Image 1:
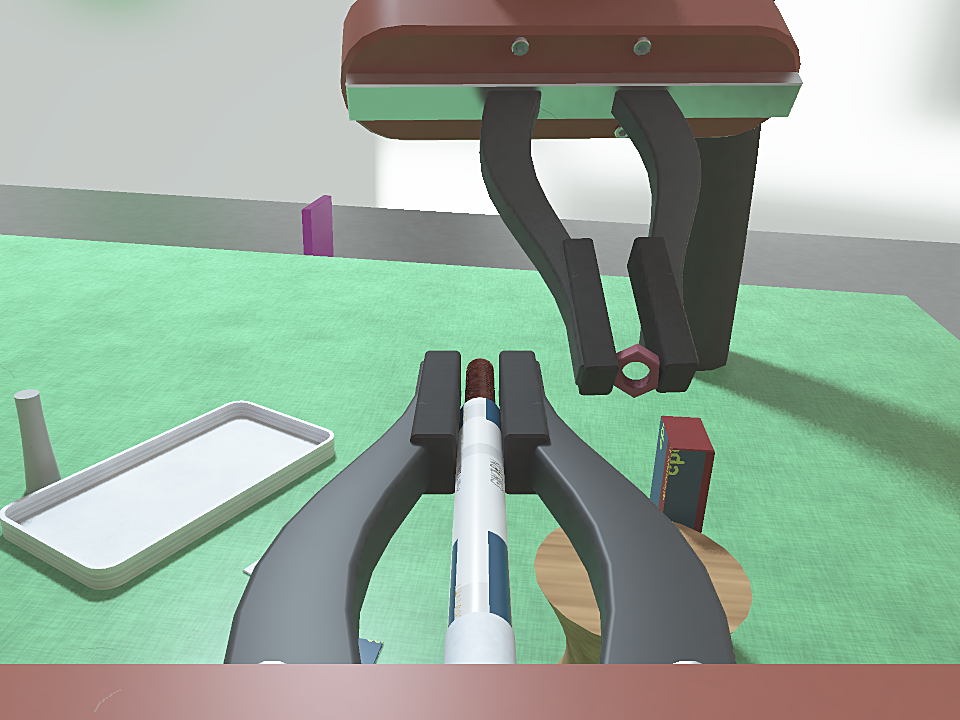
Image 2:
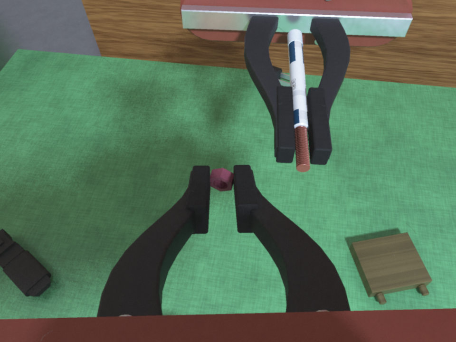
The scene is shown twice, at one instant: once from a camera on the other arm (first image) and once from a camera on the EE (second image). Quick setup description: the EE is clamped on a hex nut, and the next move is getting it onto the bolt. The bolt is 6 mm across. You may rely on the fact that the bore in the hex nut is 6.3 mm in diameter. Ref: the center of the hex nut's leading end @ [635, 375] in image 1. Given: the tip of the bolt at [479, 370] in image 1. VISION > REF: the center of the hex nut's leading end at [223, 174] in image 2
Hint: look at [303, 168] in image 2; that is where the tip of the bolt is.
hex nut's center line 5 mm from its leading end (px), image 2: [220, 184]
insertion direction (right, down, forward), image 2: [0.06, -0.82, 0.58]

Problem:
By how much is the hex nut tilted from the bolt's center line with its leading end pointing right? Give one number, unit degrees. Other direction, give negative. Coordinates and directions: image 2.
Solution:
+10
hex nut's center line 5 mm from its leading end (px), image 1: [635, 366]
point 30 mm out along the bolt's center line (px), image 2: [307, 232]
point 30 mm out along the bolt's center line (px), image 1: [479, 324]

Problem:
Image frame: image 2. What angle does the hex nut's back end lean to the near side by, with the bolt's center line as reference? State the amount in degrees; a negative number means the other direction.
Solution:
+1
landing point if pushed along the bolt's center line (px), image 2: [223, 168]
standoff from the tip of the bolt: 3.6 mm
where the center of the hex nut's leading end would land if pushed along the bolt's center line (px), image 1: [638, 381]
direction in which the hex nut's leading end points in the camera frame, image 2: [0.24, -0.79, 0.56]

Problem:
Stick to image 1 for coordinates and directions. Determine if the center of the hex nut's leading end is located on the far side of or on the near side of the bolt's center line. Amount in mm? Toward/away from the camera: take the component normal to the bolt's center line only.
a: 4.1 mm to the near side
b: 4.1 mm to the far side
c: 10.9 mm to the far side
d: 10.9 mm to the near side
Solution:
c
